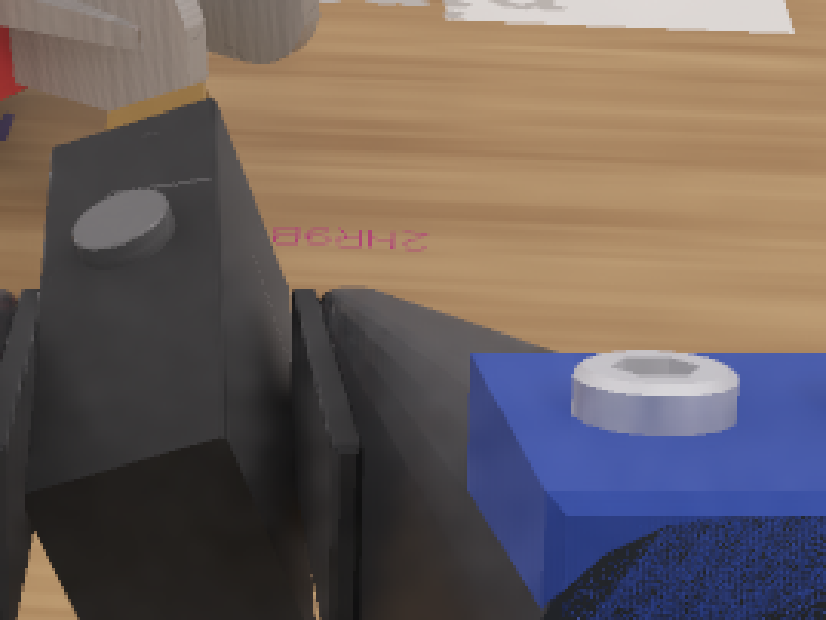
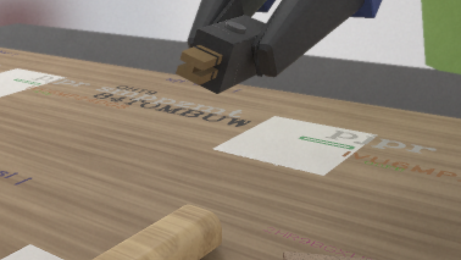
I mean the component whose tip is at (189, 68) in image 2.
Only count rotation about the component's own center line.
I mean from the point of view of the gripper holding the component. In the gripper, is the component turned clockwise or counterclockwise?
Counterclockwise
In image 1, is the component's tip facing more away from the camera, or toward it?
Away
